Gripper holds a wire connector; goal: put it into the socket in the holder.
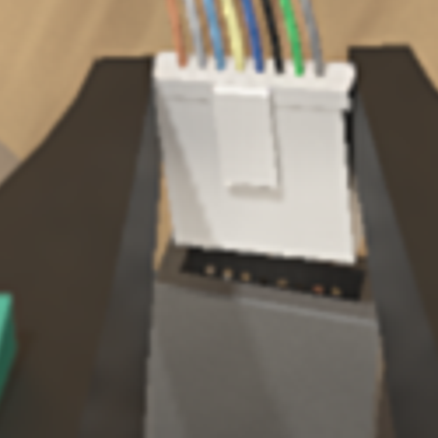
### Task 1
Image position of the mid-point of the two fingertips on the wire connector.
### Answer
[254, 101]
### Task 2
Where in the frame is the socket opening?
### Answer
[272, 271]
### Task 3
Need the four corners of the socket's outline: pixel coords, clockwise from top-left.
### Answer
[190, 240], [366, 269], [359, 303], [178, 272]
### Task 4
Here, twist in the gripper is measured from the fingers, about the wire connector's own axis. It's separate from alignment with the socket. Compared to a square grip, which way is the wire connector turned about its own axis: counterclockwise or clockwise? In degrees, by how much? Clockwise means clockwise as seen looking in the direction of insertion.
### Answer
clockwise, 18 degrees
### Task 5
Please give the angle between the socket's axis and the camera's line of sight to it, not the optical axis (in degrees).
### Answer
47 degrees
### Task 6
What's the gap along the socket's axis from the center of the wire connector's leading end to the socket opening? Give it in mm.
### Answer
7 mm
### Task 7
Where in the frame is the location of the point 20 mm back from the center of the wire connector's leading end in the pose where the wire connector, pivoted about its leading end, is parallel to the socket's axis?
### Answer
[274, 83]
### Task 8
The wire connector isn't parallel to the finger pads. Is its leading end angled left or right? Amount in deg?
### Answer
right, 3 degrees
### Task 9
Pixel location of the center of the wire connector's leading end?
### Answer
[268, 241]
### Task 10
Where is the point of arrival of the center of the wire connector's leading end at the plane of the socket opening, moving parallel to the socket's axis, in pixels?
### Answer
[266, 294]
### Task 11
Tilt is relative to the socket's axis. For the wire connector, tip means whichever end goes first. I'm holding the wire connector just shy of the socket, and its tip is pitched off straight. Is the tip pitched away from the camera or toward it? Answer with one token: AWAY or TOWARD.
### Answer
TOWARD
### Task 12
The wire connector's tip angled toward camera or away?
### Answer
toward
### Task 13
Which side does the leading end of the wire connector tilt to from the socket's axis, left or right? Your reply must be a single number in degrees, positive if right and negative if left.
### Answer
7
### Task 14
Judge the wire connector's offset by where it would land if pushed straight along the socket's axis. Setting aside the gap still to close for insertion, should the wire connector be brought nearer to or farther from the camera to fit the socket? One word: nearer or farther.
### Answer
farther
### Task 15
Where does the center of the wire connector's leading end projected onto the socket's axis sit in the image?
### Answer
[274, 217]
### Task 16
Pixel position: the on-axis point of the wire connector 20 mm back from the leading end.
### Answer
[250, 73]
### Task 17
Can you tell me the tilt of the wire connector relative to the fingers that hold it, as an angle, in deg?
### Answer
84 degrees
